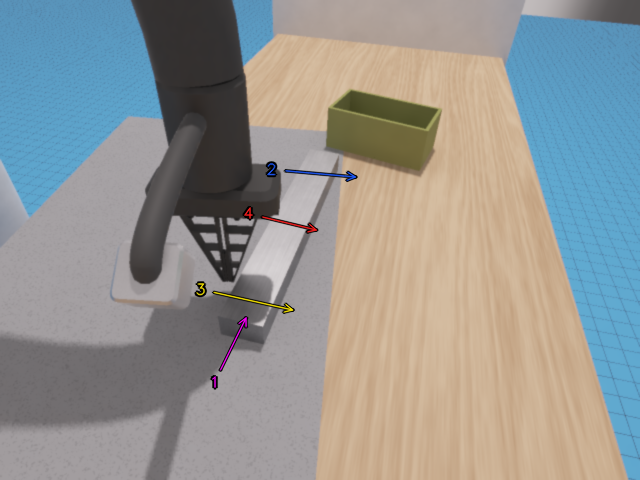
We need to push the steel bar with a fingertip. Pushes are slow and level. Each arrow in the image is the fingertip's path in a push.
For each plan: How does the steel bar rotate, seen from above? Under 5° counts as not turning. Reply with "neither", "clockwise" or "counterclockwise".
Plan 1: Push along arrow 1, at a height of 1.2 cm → neither
